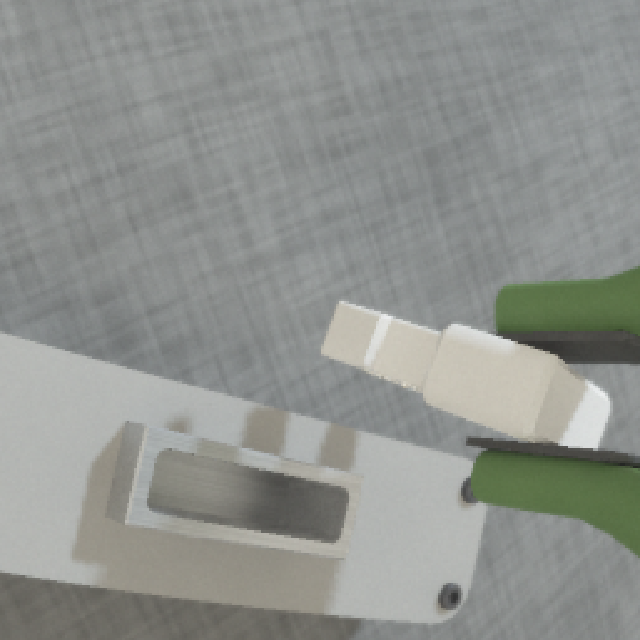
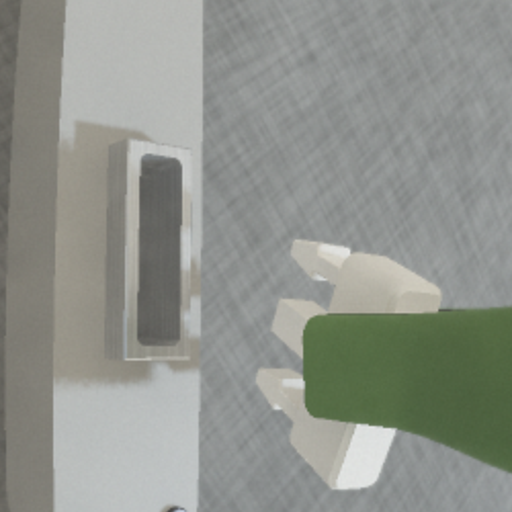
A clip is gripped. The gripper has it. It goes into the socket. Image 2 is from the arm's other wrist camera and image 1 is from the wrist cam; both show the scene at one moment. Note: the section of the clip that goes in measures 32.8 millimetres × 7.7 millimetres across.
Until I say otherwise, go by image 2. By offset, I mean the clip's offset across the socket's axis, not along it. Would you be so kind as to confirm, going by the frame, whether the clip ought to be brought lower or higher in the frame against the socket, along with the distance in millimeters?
Higher, 13.4 mm
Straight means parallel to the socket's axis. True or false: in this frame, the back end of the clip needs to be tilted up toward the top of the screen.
True
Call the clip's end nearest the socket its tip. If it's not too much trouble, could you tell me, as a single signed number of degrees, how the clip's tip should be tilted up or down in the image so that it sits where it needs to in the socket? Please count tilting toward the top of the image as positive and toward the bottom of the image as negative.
-22.2°
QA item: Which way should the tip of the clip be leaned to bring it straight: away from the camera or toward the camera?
The tip should be leaned 13.9° toward the camera.
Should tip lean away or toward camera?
toward
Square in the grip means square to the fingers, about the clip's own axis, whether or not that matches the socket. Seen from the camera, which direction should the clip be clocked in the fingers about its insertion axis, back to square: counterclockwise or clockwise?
counterclockwise
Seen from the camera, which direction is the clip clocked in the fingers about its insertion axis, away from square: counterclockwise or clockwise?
clockwise
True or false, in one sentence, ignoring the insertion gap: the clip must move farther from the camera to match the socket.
False, it must not move farther from the camera.
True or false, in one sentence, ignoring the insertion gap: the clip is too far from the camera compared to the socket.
True, it is too far from the camera.
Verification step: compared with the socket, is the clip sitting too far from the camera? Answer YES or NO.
YES
